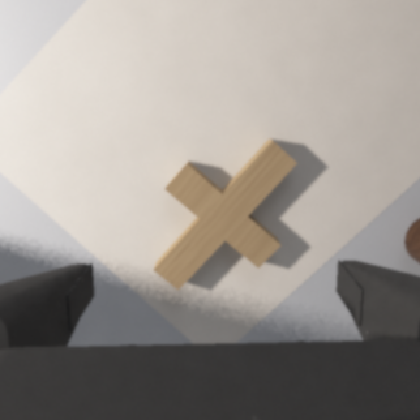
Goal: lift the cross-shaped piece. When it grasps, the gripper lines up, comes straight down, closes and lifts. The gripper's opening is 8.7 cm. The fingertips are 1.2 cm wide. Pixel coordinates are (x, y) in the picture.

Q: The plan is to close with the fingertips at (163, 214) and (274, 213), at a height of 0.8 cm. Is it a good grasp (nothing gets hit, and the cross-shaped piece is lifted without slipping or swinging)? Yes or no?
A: Yes
